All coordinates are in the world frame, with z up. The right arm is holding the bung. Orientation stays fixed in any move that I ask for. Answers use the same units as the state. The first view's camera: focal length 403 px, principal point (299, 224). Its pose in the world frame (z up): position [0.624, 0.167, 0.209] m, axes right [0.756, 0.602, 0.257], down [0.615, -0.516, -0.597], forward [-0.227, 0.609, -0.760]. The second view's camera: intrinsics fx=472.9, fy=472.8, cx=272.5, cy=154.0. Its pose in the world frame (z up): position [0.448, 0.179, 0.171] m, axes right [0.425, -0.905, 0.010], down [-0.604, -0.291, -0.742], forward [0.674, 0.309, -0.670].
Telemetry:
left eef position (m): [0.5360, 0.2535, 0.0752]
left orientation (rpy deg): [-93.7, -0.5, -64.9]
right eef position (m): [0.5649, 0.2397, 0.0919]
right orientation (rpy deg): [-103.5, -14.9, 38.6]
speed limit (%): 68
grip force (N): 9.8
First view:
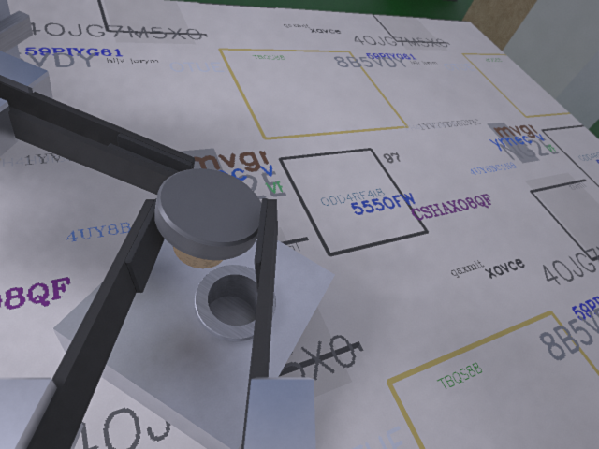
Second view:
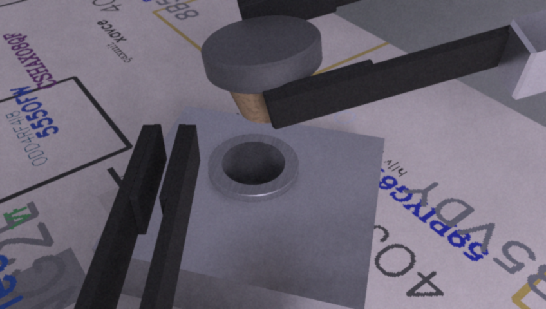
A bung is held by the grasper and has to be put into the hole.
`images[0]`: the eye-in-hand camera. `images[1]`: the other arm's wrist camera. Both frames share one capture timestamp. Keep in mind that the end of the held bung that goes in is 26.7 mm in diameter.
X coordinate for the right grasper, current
0.5649 m
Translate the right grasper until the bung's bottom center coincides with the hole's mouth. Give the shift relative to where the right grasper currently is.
[0.0140, 0.0143, -0.0436]
